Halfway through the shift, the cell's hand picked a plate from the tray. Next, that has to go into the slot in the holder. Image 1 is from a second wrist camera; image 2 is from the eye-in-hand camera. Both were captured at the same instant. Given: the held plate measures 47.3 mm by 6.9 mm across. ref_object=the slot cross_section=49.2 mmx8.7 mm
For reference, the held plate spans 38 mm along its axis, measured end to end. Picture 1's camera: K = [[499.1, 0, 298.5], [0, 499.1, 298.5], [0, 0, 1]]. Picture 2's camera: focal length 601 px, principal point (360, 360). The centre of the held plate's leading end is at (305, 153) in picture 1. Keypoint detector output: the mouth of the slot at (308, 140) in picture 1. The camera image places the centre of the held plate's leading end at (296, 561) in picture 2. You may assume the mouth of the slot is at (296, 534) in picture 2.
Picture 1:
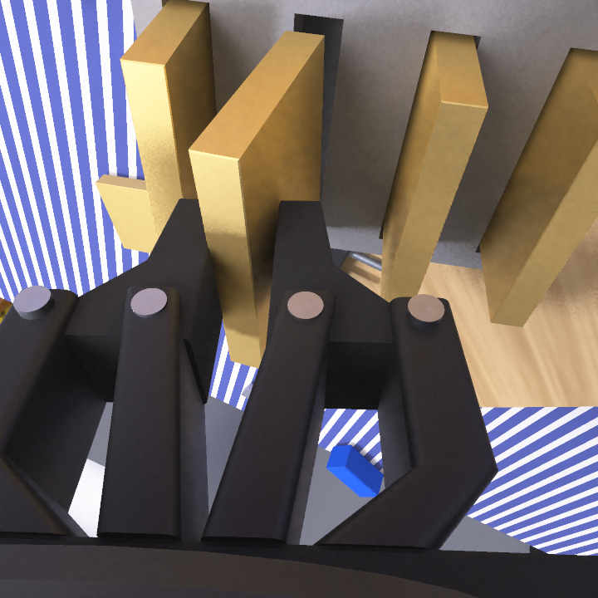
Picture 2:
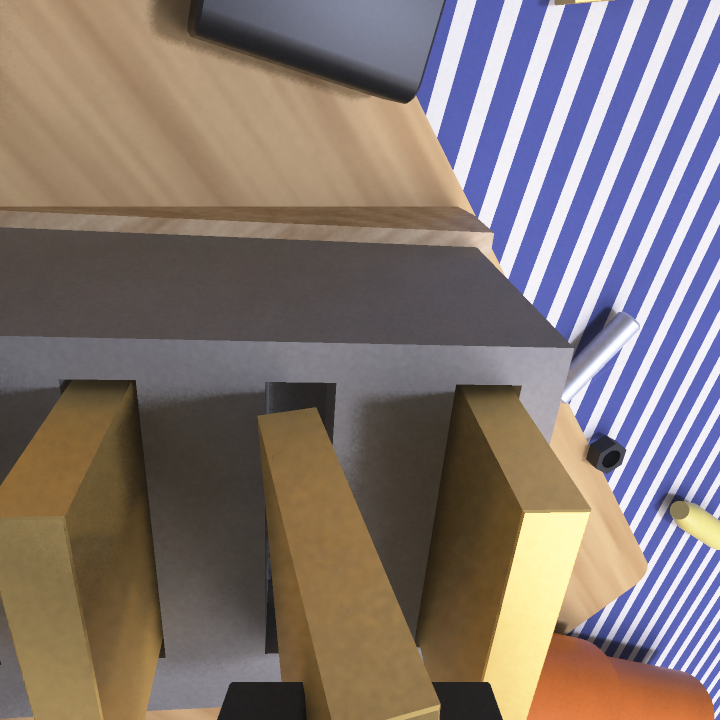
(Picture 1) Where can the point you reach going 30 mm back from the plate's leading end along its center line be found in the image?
(252, 250)
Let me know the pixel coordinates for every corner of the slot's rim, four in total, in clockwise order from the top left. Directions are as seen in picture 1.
(294, 13), (343, 19), (317, 230), (283, 225)
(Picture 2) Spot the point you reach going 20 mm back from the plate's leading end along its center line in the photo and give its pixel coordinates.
(331, 698)
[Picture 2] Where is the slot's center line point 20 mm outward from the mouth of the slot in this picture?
(297, 661)
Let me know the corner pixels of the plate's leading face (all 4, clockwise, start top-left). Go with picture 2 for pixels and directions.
(257, 414), (315, 406), (326, 672), (281, 683)
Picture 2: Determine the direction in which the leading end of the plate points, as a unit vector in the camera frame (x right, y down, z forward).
[-0.27, -0.43, 0.86]
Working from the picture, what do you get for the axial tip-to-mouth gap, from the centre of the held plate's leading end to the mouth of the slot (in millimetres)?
5.0 mm
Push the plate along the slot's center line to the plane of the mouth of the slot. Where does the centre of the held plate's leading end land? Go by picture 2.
(296, 535)
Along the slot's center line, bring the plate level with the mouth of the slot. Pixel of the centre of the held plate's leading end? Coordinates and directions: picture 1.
(308, 140)
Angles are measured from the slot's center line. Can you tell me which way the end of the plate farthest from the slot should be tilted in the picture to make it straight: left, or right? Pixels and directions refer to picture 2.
Left
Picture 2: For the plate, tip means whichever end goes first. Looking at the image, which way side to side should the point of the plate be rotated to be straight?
Right
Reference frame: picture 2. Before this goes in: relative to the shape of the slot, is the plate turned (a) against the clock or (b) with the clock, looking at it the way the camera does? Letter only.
a
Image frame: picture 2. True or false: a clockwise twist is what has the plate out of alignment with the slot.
False
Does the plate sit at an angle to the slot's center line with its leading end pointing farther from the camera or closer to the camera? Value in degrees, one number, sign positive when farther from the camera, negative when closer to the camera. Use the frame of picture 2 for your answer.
1
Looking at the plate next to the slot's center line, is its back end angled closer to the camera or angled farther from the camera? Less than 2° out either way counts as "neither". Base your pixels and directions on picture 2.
neither
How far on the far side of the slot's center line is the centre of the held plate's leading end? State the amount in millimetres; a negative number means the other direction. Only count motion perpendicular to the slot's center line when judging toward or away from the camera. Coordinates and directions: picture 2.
0.1
